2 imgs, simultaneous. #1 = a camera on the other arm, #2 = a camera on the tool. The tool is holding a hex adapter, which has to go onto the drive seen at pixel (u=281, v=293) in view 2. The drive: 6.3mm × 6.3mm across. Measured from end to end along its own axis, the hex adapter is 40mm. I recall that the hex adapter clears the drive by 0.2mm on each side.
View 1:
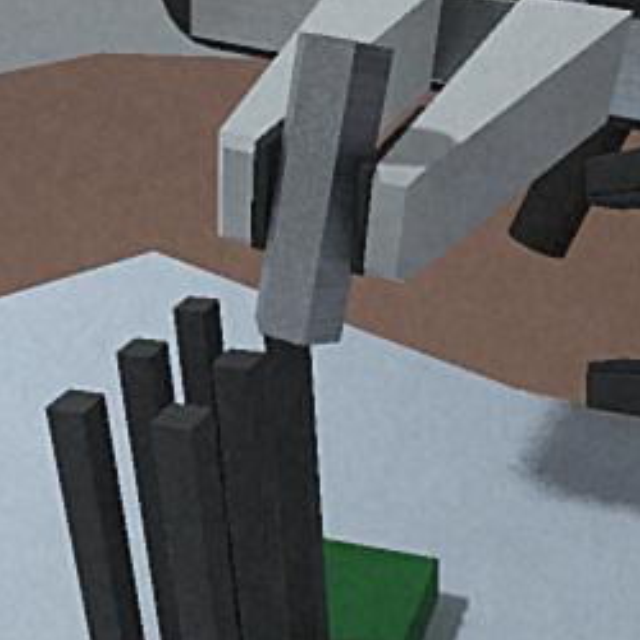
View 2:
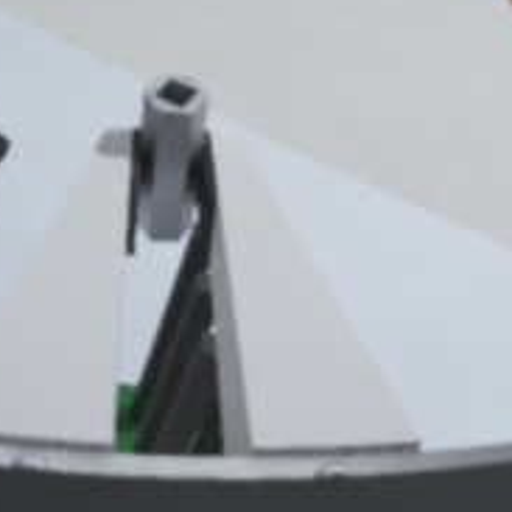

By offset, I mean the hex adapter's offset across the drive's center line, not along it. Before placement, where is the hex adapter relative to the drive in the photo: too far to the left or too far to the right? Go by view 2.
It's too far to the left.
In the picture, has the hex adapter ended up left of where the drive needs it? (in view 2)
Yes
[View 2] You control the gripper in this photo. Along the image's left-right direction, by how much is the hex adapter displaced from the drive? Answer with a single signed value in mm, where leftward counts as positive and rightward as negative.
+31.3 mm
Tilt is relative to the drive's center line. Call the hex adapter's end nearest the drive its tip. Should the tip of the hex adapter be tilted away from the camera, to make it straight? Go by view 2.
No
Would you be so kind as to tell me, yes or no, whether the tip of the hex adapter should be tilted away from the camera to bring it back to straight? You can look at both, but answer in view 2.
No
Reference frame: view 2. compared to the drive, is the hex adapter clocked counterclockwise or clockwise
clockwise
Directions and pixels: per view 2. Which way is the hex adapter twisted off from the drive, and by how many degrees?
Clockwise, 31°
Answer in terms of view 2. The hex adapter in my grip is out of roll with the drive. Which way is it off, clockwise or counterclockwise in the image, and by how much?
Clockwise, by 31°.
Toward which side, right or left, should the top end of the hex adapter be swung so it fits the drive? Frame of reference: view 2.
right
